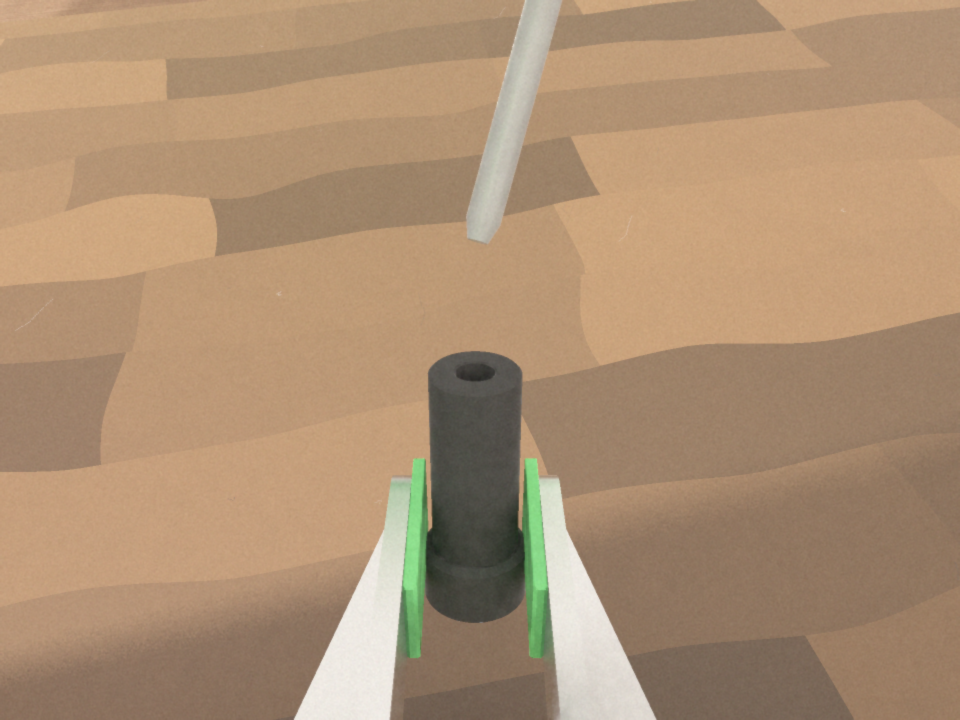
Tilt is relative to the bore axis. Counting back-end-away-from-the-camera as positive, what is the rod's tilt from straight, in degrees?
26 degrees
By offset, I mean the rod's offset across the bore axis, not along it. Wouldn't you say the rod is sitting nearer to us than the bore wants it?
Yes
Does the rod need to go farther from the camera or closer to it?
Farther from the camera, by 1 mm.
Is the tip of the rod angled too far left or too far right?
Too far left
